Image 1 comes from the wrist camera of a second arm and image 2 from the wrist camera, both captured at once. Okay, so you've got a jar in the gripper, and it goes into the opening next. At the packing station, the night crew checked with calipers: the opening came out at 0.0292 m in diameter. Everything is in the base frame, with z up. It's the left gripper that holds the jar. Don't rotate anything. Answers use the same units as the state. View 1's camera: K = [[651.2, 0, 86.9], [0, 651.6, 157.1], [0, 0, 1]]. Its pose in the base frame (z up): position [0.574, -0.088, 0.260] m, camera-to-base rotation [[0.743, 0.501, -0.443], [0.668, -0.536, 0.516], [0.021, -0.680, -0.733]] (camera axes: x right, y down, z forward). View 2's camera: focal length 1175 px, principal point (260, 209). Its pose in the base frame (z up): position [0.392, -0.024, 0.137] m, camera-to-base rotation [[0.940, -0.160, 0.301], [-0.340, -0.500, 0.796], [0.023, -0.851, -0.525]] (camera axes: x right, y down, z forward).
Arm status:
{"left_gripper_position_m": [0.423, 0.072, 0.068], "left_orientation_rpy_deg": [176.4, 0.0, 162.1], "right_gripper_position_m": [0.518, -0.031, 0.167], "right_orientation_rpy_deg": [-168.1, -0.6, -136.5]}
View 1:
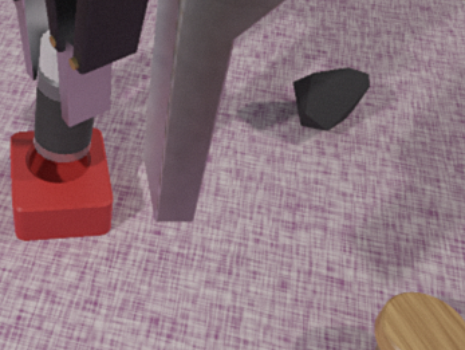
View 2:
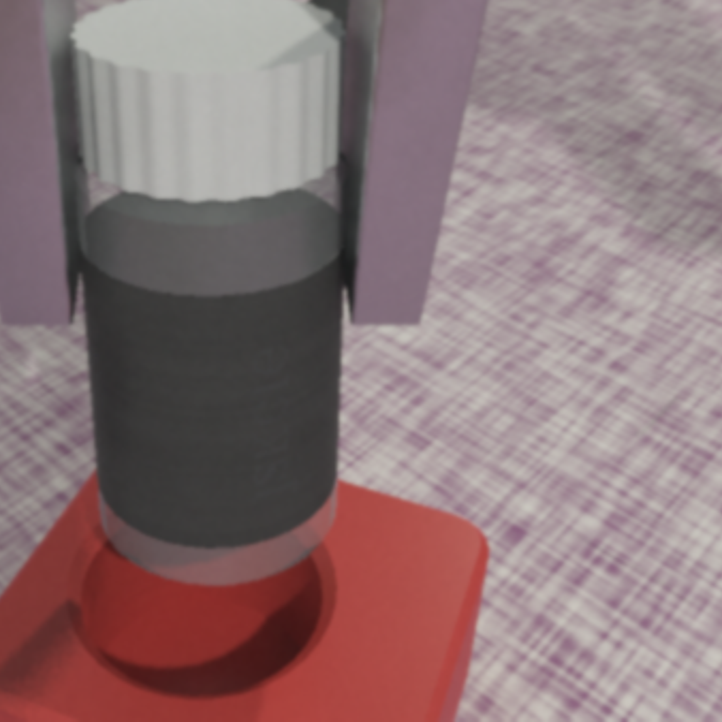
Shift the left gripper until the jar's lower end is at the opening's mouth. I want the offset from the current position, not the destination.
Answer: [-0.002, 0.000, -0.010]
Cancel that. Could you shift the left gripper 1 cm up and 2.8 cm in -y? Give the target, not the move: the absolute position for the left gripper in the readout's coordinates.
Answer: [0.423, 0.044, 0.078]
